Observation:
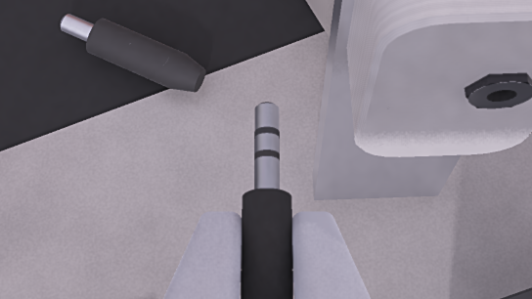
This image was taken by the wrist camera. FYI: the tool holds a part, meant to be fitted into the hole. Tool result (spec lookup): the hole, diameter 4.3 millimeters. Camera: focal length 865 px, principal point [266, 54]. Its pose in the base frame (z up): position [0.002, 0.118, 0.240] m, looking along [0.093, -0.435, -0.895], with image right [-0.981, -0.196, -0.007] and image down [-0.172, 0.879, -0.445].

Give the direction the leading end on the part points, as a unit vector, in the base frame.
[0.20, -0.98, -0.08]
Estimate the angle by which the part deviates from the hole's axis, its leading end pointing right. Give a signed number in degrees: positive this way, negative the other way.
+1
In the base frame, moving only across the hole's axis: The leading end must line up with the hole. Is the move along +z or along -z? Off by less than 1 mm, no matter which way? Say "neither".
neither
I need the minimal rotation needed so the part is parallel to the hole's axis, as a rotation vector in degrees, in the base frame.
[-5, -1, 2]
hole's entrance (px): [501, 95]
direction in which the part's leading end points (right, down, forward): [0.00, -0.86, 0.52]
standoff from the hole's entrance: 0 mm
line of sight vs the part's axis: 62°
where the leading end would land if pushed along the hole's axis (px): [266, 104]
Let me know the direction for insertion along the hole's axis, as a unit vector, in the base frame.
[0.23, -0.97, 0.00]
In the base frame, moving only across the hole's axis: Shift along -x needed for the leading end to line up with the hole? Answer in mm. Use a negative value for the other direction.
+33
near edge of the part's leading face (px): [265, 101]
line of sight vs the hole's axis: 68°
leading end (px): [266, 105]
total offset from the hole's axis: 34 mm
